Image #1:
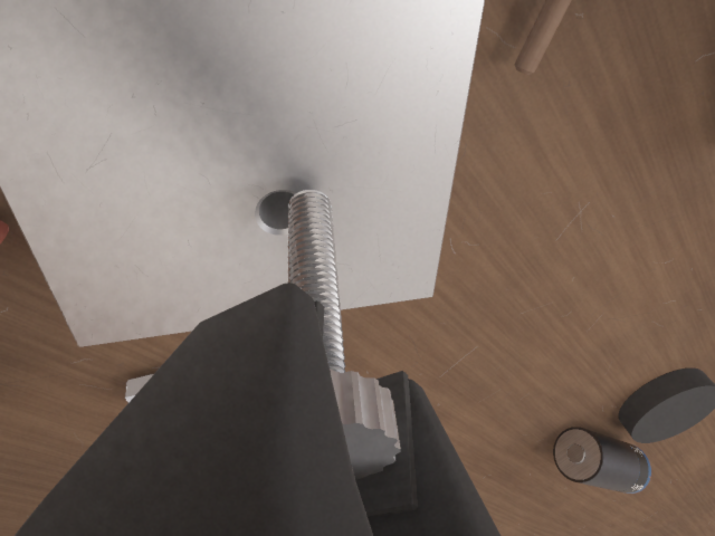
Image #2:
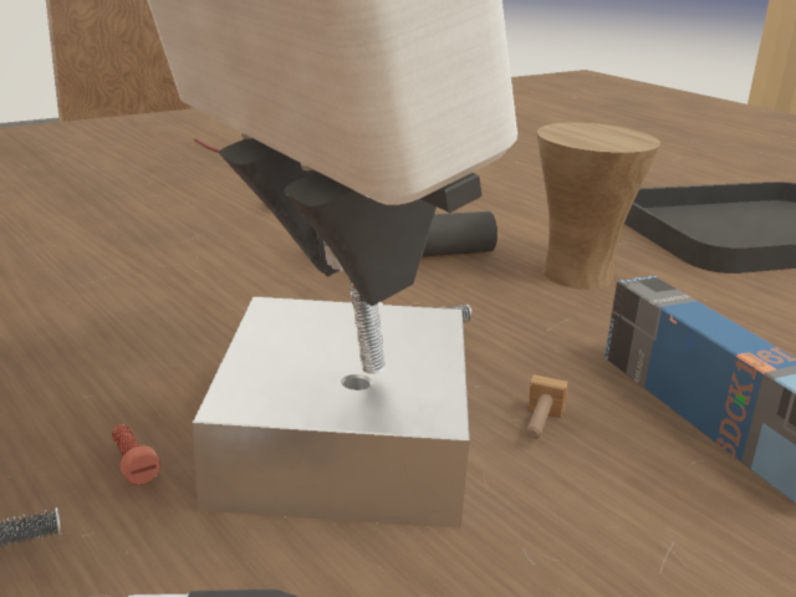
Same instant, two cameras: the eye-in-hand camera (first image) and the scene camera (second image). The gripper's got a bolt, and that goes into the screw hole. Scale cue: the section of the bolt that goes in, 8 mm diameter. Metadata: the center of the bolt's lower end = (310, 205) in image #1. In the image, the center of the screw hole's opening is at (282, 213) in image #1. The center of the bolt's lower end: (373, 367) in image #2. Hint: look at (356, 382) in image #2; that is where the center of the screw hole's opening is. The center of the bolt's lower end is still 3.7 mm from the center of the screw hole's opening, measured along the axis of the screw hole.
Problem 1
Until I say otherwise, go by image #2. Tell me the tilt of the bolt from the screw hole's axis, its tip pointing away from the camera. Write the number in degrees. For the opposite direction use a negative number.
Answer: +7
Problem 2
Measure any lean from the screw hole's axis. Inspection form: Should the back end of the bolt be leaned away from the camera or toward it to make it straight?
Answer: The back end should be leaned 7° away from the camera.
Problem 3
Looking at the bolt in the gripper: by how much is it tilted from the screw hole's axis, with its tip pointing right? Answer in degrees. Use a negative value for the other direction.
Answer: +8
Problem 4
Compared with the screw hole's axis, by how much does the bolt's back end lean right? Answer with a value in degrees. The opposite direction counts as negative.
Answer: -8
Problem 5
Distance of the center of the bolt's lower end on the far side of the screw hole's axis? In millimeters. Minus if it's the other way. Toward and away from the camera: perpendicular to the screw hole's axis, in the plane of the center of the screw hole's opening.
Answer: +3.2
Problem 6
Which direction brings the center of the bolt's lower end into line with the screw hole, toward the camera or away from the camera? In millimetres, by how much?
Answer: toward, 3.2 mm
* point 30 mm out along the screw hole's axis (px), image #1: (305, 325)
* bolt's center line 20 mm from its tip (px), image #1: (313, 288)
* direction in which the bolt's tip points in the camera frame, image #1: [-0.09, -0.73, 0.68]
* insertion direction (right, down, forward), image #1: [-0.23, -0.62, 0.75]
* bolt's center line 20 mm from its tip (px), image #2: (366, 314)
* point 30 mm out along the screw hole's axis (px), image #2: (359, 294)
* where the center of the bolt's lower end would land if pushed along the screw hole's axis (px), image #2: (373, 377)
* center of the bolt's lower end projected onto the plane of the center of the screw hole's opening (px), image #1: (306, 195)
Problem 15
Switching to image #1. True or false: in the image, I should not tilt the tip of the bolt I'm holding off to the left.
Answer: False
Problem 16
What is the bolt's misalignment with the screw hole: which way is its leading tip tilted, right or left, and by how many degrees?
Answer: Right, 9 degrees
